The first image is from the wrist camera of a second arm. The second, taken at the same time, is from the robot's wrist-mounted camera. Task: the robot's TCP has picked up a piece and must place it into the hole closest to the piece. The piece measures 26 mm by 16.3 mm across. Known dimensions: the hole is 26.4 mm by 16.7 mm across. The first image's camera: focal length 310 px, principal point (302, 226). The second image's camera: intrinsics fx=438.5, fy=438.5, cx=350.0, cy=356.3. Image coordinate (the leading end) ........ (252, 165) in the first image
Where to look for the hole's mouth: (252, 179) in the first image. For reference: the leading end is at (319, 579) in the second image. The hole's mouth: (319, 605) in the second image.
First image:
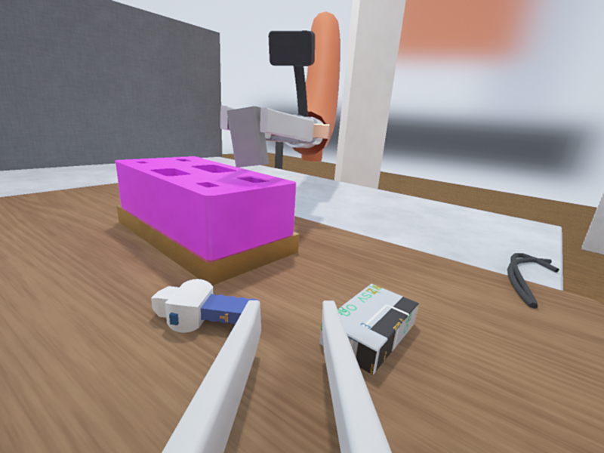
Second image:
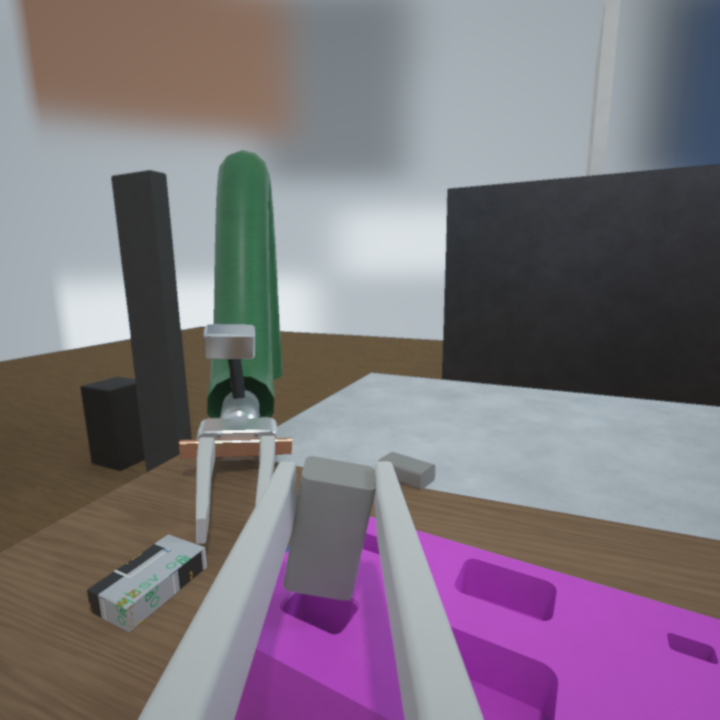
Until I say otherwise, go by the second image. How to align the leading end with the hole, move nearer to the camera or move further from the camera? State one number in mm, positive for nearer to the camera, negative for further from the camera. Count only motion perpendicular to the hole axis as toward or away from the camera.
0.1
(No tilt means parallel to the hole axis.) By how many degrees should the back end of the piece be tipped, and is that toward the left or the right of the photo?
11°, toward the left.
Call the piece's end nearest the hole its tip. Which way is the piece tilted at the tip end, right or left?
Left
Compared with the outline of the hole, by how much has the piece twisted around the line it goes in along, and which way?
Anticlockwise, 28°.
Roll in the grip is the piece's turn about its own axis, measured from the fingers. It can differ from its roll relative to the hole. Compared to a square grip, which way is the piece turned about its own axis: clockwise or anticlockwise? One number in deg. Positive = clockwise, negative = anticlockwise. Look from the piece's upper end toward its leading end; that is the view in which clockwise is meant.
0
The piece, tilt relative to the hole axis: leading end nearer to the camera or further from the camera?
further
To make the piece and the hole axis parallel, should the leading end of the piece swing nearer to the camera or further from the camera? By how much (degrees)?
4° nearer
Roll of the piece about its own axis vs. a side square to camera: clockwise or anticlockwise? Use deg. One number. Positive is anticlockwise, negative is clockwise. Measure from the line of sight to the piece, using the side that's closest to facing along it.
3
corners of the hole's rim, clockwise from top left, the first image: (235, 177), (250, 175), (269, 180), (254, 182)
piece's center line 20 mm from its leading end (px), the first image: (248, 141)
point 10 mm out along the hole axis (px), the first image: (252, 167)
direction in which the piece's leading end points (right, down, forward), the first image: [0.11, 0.97, 0.24]
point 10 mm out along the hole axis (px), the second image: (318, 582)
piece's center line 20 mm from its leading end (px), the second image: (327, 534)
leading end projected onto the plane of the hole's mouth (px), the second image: (320, 605)
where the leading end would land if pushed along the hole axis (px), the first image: (252, 179)
